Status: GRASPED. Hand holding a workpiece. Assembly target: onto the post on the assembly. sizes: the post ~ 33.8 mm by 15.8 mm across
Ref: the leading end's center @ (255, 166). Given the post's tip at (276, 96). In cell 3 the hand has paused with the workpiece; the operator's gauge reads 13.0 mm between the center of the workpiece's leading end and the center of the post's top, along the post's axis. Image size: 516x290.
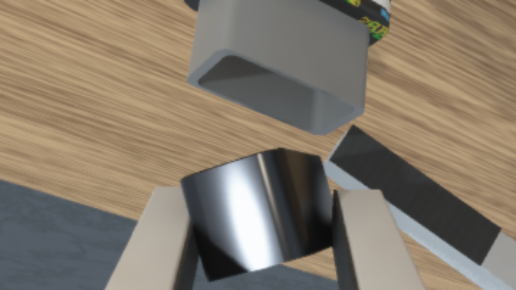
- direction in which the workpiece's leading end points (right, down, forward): [-0.26, -0.96, 0.05]
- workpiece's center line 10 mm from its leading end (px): (269, 215)
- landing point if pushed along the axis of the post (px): (262, 109)
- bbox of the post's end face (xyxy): [182, 45, 369, 137]
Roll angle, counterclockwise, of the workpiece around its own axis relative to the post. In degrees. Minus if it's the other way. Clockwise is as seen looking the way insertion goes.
-39
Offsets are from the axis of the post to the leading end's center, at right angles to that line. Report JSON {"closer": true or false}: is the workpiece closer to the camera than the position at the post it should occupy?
{"closer": false}
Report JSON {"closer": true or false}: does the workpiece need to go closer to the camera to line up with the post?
{"closer": true}
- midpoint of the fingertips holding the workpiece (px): (267, 212)
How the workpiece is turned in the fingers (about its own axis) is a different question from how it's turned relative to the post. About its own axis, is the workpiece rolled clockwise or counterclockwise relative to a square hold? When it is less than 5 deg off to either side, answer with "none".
counterclockwise
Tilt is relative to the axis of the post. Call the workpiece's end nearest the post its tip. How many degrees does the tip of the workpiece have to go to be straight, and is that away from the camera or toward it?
18°, away from the camera
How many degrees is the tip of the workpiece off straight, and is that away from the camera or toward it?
18°, toward the camera
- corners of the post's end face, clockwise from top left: (182, 82), (221, 45), (369, 110), (321, 137)
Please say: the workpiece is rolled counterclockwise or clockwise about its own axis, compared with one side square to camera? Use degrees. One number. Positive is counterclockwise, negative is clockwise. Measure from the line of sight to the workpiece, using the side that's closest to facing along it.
16
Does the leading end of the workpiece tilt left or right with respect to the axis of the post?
left
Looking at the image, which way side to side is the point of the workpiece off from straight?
Left
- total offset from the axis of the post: 6.3 mm
